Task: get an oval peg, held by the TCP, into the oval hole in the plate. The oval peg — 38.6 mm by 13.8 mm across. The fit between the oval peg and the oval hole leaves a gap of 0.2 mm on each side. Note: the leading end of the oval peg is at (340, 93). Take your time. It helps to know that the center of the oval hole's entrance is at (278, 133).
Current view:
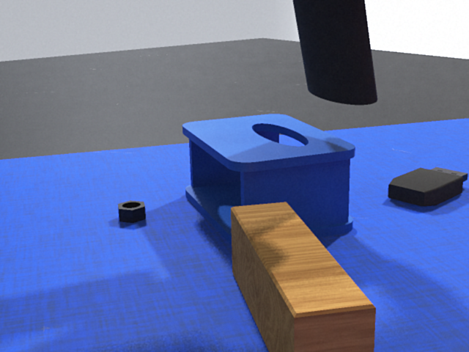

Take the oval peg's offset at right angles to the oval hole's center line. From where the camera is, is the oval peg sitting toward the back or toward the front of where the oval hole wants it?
front
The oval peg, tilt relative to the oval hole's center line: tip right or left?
Right
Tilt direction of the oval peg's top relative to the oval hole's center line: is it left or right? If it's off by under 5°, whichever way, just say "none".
Left
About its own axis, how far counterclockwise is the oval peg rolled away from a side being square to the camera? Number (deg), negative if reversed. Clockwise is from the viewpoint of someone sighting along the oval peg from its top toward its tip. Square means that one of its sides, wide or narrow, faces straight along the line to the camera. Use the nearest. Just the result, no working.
31
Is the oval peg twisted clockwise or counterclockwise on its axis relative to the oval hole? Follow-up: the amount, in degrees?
Counterclockwise, 4°
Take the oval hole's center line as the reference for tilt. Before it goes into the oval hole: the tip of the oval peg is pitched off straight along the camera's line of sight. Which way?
Away from the lens
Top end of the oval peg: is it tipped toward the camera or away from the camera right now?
toward
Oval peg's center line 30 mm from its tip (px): (327, 7)
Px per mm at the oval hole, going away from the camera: 0.6
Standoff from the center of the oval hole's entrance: 15 mm
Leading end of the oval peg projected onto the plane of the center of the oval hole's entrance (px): (339, 136)
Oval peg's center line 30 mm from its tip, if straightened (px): (342, 4)
